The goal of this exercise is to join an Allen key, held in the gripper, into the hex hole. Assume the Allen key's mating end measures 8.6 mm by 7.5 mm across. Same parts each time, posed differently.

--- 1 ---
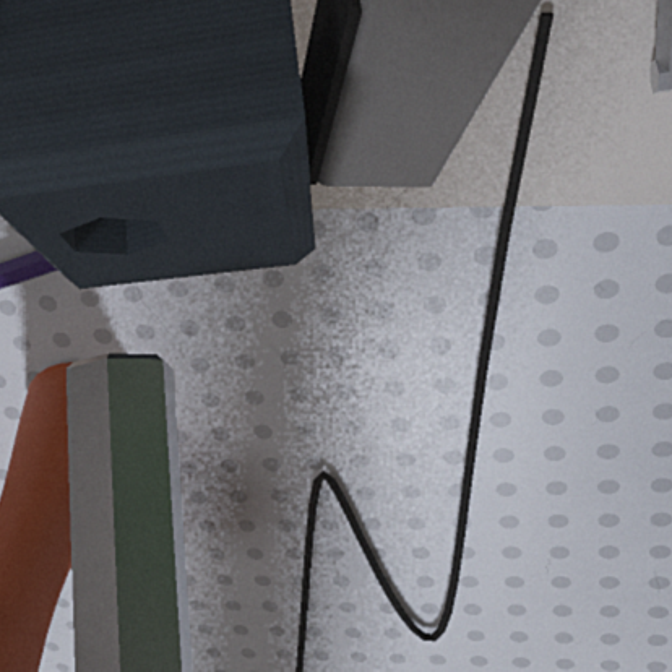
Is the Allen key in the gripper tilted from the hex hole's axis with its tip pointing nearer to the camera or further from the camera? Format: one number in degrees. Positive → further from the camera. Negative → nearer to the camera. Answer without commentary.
0
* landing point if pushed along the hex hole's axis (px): (114, 237)

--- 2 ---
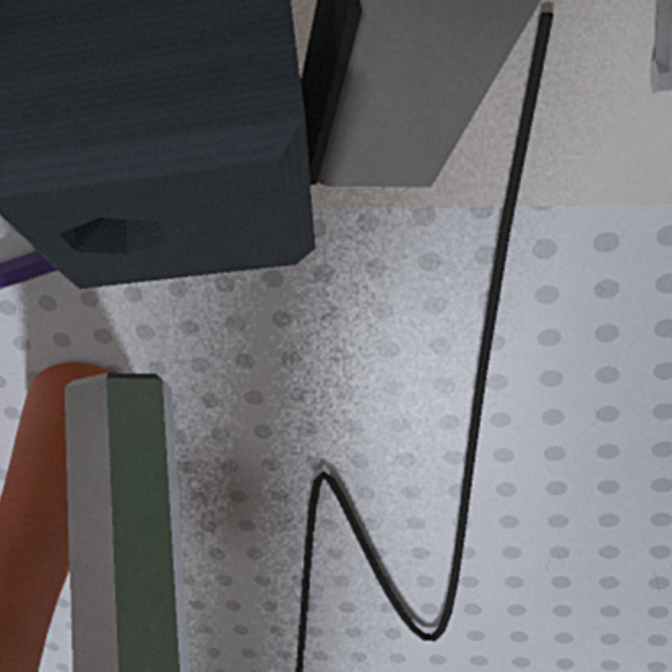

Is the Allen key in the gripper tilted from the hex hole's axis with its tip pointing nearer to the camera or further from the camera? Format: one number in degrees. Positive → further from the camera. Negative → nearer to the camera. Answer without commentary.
0
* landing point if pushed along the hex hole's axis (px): (112, 237)

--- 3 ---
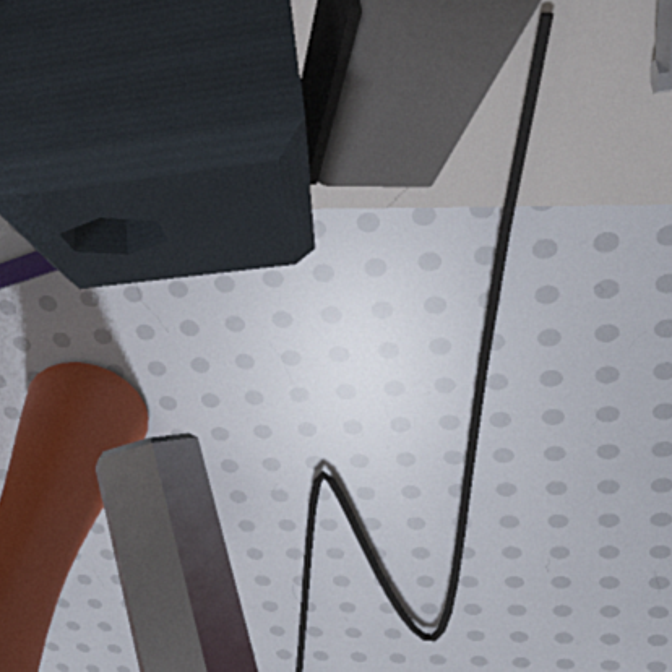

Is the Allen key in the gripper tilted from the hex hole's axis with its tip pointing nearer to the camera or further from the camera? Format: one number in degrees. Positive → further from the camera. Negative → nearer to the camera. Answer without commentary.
2
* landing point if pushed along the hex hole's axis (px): (132, 234)

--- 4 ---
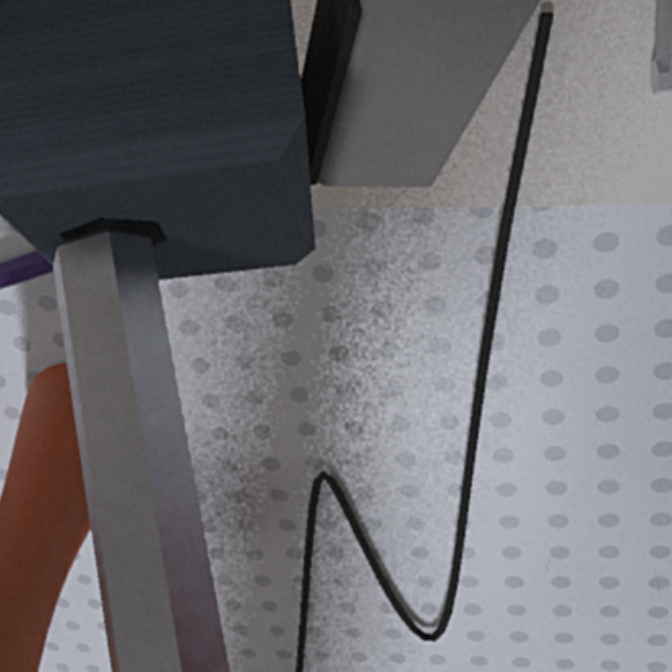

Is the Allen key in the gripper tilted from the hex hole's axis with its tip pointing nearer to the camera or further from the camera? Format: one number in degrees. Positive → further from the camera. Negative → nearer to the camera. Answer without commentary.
2
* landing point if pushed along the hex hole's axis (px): (99, 240)

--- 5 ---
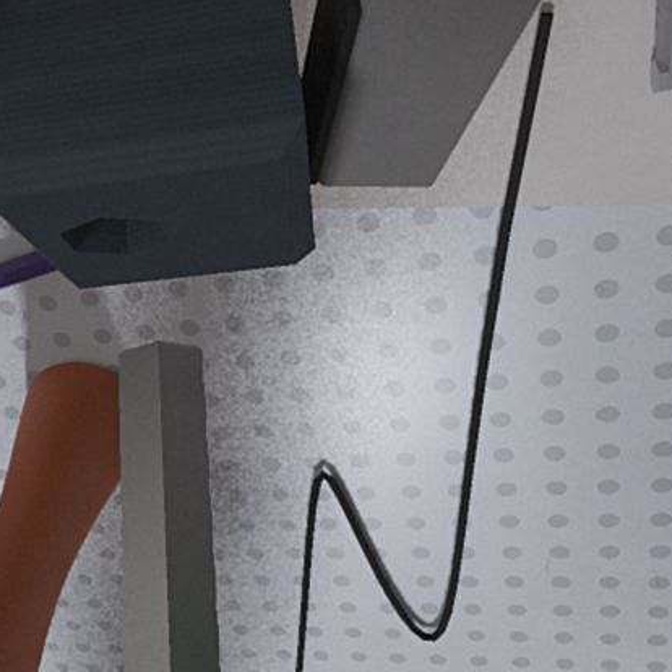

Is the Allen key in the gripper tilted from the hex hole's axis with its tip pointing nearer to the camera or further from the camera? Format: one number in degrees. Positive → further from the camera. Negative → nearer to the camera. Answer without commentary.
6
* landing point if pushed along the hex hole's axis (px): (157, 279)
